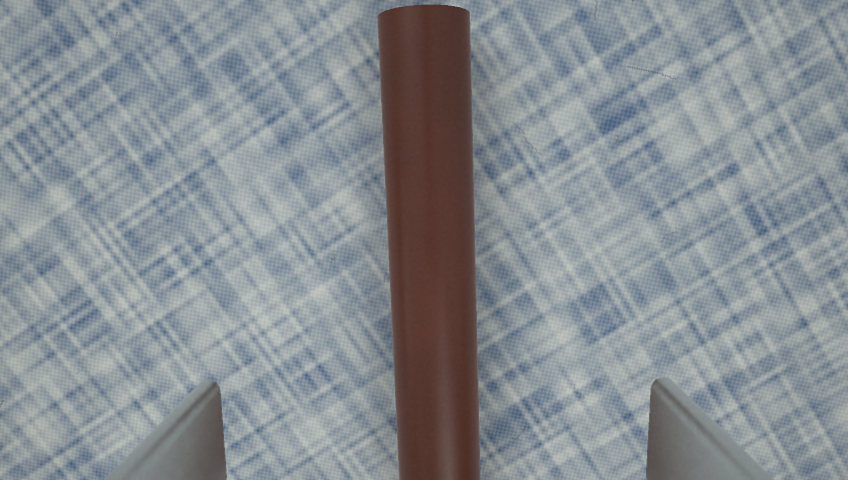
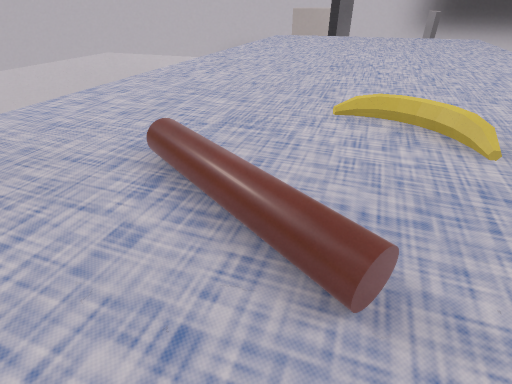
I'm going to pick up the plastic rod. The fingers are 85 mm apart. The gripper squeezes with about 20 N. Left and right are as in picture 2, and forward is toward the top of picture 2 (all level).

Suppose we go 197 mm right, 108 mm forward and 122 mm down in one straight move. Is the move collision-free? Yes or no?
No
